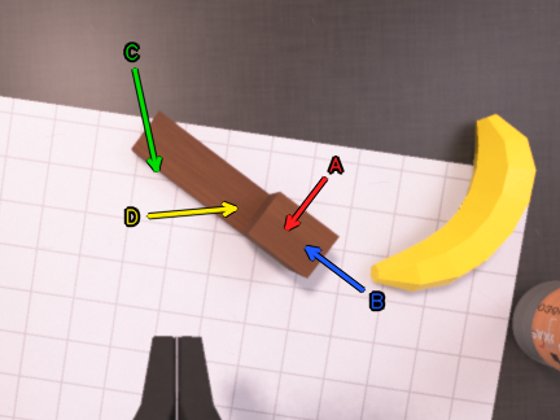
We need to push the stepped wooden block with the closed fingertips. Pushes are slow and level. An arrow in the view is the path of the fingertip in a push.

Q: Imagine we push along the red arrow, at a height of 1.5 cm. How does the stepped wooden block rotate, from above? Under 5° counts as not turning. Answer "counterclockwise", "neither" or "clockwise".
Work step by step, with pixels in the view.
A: The push goes from (324, 179) to (287, 227).
In the view, it goes mostly down.
The center of mass is at (251, 209).
The push's line passes right of the center of mass.
Pushing down, right of the center of mass, turns it clockwise.
Answer: clockwise
